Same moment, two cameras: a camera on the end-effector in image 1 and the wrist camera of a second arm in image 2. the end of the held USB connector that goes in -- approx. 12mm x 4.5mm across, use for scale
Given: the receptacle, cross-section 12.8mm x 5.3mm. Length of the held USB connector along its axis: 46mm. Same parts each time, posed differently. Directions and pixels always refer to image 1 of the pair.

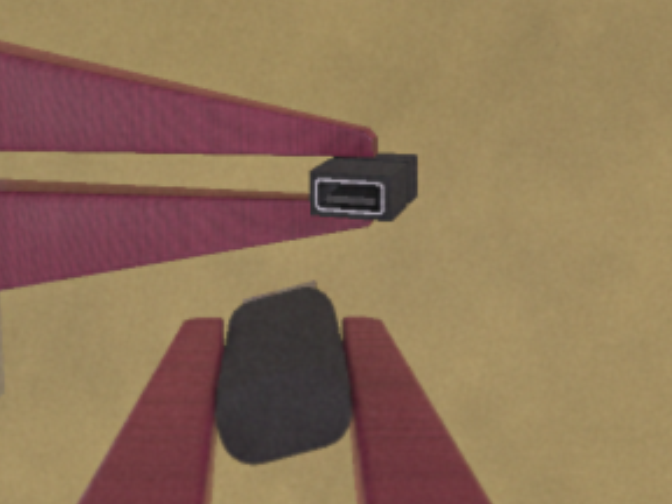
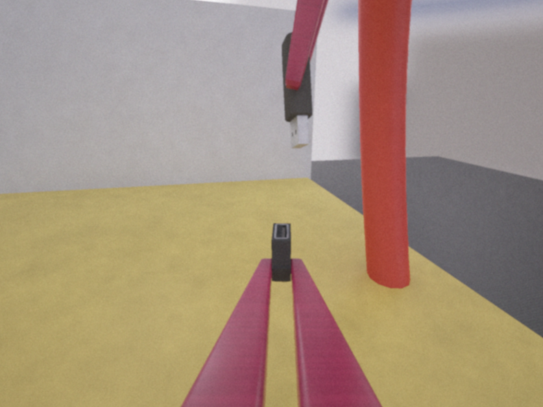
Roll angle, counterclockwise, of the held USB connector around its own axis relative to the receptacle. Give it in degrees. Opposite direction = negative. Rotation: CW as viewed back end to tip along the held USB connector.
+14.9
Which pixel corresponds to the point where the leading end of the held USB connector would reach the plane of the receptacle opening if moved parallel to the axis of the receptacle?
[355, 236]
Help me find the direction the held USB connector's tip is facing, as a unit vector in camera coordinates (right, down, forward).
[0.01, -0.02, 1.00]

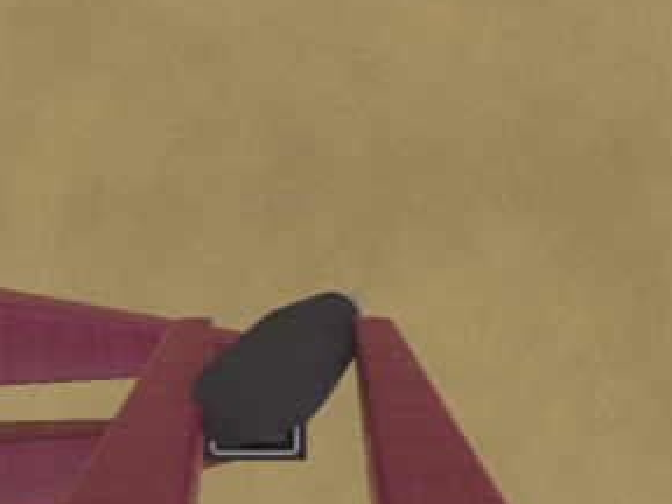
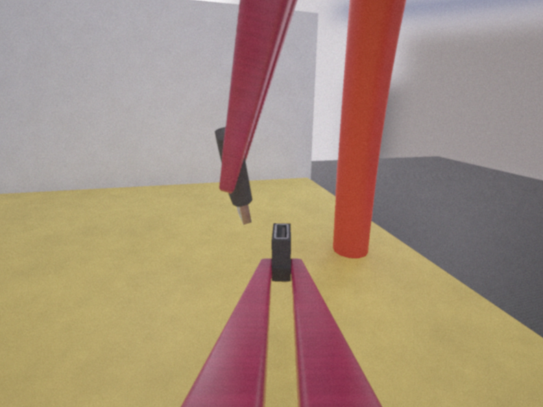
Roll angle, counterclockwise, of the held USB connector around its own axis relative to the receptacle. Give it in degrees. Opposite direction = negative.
+21.2
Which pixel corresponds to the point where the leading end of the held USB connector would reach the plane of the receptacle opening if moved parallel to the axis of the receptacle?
[324, 315]
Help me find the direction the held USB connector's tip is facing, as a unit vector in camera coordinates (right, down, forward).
[0.23, 0.08, 0.97]
